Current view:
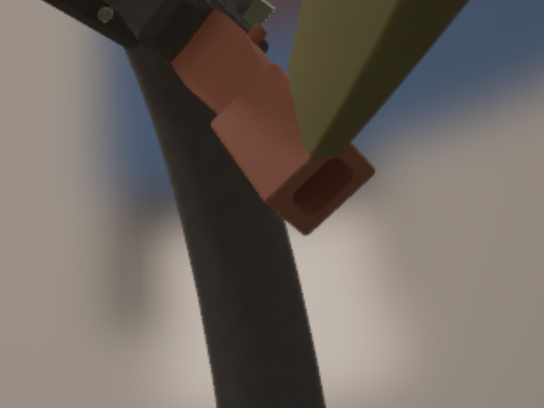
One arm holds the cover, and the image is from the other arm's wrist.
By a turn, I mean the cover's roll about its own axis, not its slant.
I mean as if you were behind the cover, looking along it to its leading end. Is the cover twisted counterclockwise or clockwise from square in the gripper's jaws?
Counterclockwise
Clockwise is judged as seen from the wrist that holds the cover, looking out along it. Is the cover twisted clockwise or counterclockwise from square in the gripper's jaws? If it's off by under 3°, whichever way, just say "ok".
Counterclockwise
